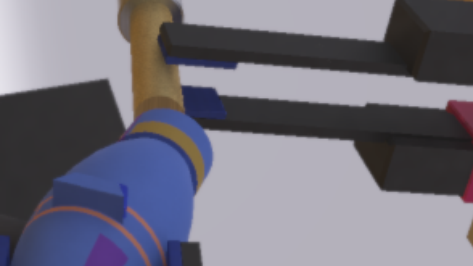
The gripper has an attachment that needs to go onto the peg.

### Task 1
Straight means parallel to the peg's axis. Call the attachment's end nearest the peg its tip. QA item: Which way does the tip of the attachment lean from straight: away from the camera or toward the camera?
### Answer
The tip leans 3.9° away from the camera.

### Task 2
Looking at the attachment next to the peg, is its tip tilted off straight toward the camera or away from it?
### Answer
Its tip is tilted off away from the camera.

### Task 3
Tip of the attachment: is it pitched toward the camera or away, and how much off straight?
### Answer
Away, 3.9°

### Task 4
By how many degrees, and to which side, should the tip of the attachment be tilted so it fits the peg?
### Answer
21.5° to the left

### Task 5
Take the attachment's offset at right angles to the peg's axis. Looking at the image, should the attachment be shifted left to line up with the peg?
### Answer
Yes

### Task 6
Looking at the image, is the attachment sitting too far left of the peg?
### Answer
No

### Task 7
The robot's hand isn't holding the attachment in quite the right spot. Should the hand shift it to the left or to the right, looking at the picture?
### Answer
It should shift it to the left.

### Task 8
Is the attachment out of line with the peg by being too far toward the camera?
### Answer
Yes
